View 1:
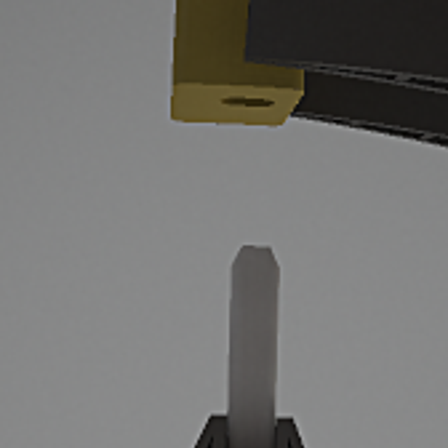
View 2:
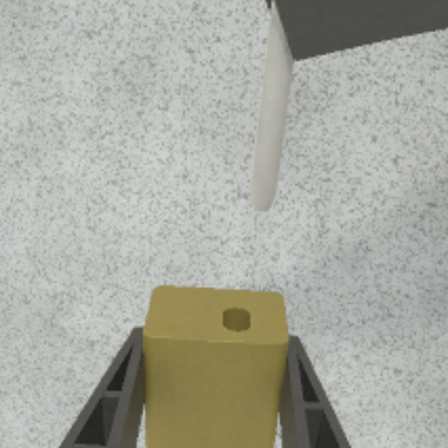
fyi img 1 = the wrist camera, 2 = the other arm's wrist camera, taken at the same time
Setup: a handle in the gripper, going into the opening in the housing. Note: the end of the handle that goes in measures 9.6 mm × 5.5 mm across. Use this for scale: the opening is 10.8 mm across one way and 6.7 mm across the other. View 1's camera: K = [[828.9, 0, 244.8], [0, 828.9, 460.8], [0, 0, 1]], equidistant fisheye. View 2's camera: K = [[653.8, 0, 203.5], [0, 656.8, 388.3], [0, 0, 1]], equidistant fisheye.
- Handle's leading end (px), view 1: (255, 247)
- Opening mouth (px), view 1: (247, 102)
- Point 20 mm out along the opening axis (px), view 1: (243, 198)
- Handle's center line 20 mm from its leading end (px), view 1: (253, 348)
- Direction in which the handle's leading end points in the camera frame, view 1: [0.03, -0.99, -0.15]
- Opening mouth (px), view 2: (236, 319)
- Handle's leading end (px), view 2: (260, 206)
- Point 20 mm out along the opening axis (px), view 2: (242, 243)
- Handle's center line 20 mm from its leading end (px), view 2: (272, 116)
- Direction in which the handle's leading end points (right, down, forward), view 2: [-0.08, 0.79, 0.61]
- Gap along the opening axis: 30.0 mm
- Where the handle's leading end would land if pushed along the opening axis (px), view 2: (250, 325)
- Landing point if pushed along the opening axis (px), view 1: (261, 99)
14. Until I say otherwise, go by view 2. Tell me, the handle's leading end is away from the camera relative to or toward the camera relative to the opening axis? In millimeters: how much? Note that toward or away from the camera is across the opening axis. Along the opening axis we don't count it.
2.3 mm toward
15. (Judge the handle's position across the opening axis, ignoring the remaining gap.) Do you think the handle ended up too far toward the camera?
Yes
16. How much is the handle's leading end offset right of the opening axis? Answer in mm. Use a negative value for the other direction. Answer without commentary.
3.4
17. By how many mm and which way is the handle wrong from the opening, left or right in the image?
3.4 mm right
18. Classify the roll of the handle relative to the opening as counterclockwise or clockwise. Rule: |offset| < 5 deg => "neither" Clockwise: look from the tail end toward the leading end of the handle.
neither
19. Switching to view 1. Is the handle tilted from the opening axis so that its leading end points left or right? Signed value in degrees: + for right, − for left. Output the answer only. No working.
-0.6
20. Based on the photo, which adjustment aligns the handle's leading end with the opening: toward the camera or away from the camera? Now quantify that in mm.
3.0 mm away
